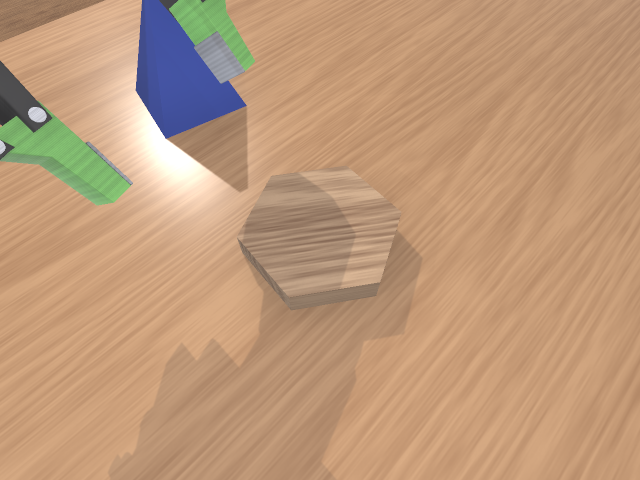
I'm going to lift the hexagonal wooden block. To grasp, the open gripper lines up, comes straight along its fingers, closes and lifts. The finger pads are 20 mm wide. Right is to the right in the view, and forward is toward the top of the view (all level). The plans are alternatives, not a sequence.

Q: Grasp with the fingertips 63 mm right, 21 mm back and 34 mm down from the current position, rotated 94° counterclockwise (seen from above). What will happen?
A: It's held firmly, and lifts cleanly.

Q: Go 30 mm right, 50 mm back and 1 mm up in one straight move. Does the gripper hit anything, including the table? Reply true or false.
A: false

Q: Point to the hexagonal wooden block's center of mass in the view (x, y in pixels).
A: (320, 232)
